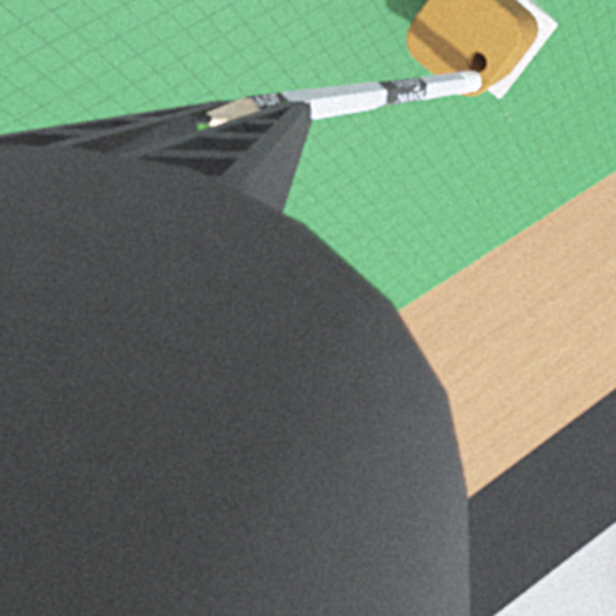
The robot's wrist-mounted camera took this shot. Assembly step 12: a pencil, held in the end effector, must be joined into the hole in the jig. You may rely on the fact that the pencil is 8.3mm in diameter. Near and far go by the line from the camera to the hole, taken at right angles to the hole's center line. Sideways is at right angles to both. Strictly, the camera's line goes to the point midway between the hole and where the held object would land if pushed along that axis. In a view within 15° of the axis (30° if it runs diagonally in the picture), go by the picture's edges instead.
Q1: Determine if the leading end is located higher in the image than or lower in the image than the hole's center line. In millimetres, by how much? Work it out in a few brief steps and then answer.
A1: Leading end at [472, 80], hole at [477, 62]
Gap along the axis ≈ 7.9 mm
Pushed straight in, it lands at [477, 78]
Its miss has a component of 14.7 px down in the image
Scale that way ≈ 2.32 px/mm
Offset = 14.7 / 2.32 = 6.3 mm
Answer: Lower, 6.3 mm
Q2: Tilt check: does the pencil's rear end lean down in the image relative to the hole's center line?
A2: No
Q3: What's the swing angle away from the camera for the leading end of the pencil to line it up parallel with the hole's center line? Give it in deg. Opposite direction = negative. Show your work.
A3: Leading end at [472, 80]
50 mm back along its center line: [417, 88]
If it were straight, that would be at [435, 98]
The difference has a component of 12.8 px away from the camera
At about 2.71 px/mm, that's 12.8 / 2.71 = 4.7 mm
Its rear end leans asin(4.7 / 50) = 5° that way, so its leading end points toward the camera
Answer: 5
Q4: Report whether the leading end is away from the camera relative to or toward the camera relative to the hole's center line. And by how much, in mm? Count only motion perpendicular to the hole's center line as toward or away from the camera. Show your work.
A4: Leading end at [472, 80], hole at [477, 62]
Gap along the axis ≈ 7.9 mm
Pushed straight in, it lands at [477, 78]
Its miss has a component of 6.5 px away from the camera
Scale that way ≈ 2.22 px/mm
Offset = 6.5 / 2.22 = 2.9 mm
Answer: Away, 2.9 mm
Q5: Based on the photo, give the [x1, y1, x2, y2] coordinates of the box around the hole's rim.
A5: [466, 51, 487, 73]
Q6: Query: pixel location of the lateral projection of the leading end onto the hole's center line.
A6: [472, 64]
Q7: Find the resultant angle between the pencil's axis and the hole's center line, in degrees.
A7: 9°
